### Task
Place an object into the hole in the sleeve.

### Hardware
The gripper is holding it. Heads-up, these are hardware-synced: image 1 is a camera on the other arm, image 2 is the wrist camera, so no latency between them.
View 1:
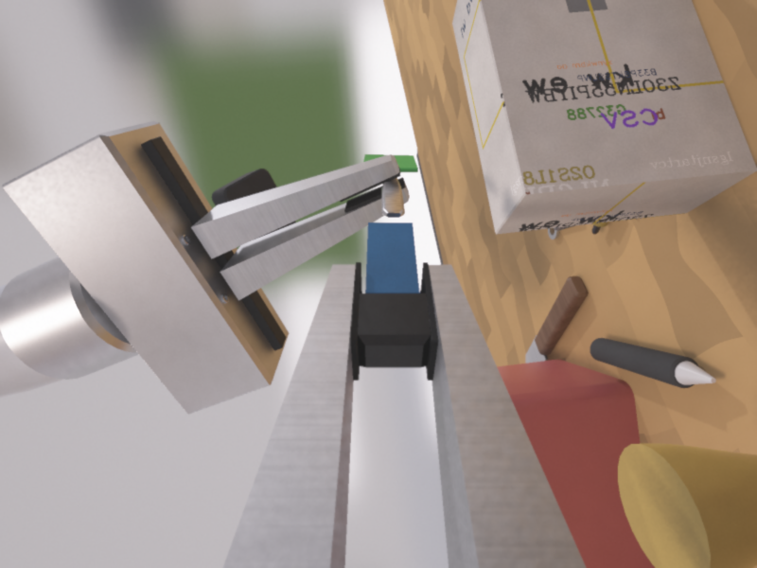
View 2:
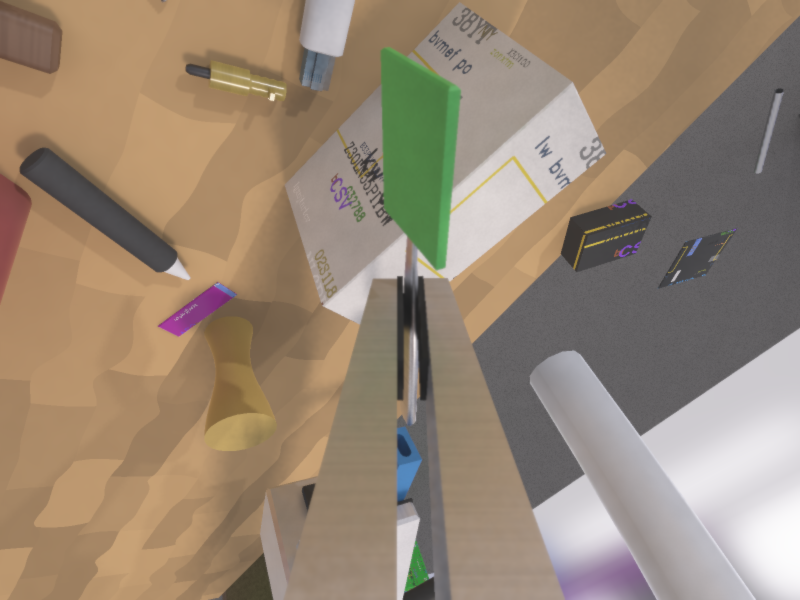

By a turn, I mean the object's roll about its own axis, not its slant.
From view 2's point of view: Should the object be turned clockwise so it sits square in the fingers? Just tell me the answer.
yes
